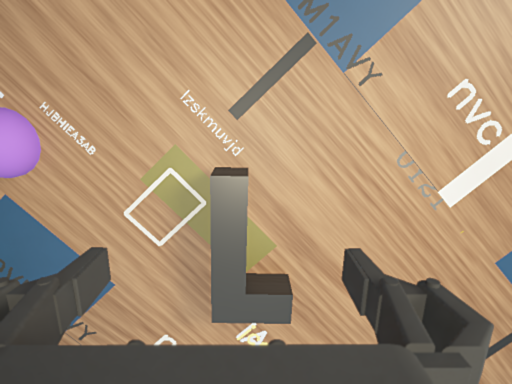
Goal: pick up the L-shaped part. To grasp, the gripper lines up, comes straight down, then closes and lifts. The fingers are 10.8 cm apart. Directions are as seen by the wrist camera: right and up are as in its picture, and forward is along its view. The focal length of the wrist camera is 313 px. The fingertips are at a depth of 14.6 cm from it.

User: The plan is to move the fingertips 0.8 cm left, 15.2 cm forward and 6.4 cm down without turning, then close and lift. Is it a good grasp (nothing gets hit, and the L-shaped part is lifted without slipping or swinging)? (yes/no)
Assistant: yes
